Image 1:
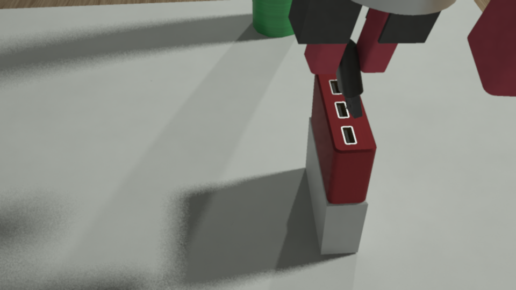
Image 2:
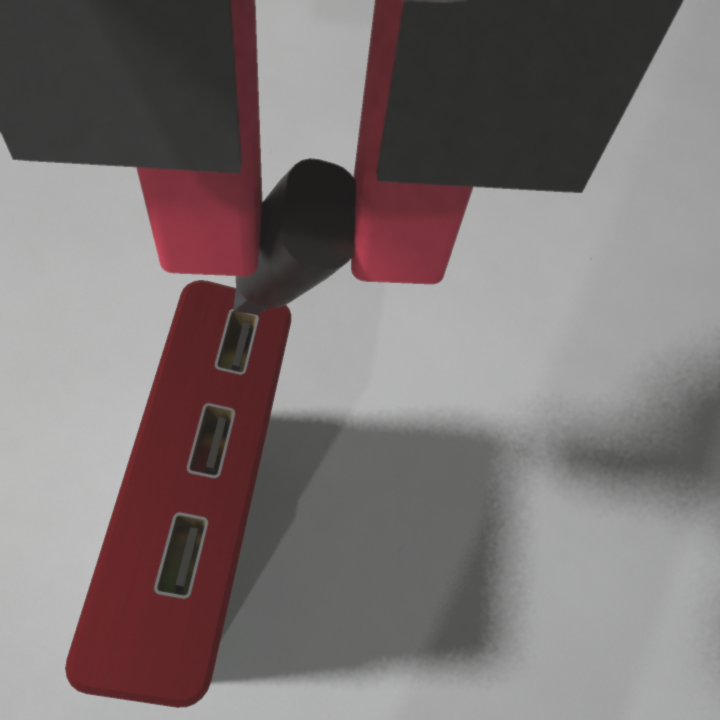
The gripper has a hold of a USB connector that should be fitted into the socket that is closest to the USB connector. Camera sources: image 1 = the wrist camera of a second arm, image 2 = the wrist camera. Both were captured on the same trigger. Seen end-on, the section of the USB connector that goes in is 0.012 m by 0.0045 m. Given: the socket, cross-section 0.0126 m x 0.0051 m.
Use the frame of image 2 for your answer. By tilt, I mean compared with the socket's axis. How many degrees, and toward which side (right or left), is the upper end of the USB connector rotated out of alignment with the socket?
11° to the right
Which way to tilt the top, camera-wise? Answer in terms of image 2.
Away from the camera.
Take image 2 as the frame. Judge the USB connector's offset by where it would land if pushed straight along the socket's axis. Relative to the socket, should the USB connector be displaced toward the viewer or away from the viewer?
Toward the viewer
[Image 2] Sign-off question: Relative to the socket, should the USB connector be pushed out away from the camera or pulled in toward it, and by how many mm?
In toward the camera, 3.4 mm
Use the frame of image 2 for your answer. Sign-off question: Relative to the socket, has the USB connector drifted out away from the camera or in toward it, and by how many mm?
Out away from the camera, 3.4 mm
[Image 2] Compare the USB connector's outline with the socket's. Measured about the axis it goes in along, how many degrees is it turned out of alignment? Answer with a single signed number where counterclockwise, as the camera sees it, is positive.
+9 degrees
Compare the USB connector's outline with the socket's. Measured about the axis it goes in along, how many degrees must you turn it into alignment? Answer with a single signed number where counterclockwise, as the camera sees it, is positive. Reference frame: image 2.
-9 degrees
